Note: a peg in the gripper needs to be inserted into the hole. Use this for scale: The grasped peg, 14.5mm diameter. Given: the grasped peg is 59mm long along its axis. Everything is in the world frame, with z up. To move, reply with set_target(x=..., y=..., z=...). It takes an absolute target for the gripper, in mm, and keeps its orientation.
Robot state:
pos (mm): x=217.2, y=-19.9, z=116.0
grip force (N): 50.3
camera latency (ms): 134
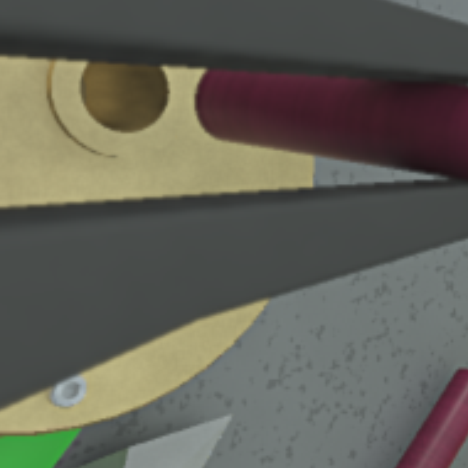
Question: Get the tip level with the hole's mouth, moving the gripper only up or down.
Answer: set_target(x=217.2, y=-19.9, z=82.7)

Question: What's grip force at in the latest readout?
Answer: 50.3 N

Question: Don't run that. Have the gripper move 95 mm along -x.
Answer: set_target(x=122.2, y=-19.9, z=116.0)
